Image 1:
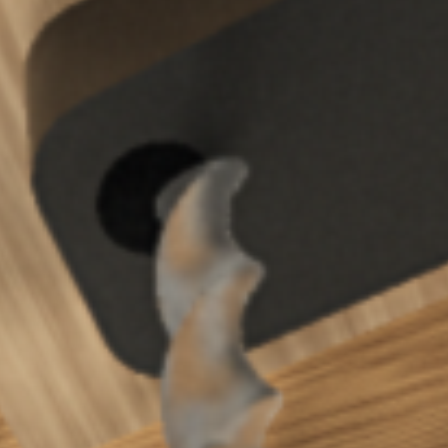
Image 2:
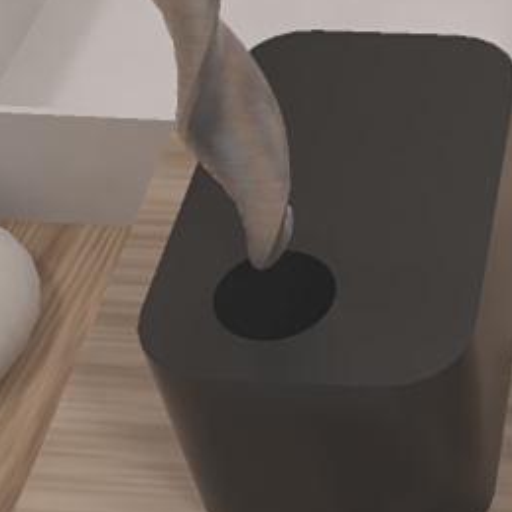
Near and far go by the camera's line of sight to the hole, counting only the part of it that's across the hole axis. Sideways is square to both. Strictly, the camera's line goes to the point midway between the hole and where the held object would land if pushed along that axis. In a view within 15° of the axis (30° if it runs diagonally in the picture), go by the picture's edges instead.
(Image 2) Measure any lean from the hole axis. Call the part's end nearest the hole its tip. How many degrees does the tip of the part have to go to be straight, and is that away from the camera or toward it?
2°, toward the camera

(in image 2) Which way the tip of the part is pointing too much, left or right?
It points too much to the right.

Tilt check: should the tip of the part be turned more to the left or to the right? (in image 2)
left

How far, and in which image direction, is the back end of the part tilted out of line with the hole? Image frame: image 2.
4° to the left

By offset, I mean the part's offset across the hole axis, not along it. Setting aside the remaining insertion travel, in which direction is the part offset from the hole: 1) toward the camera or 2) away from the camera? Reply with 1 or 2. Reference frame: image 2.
2

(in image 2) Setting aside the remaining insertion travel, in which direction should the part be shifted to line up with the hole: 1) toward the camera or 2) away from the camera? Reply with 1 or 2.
1

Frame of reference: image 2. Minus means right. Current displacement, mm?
-1.2 mm
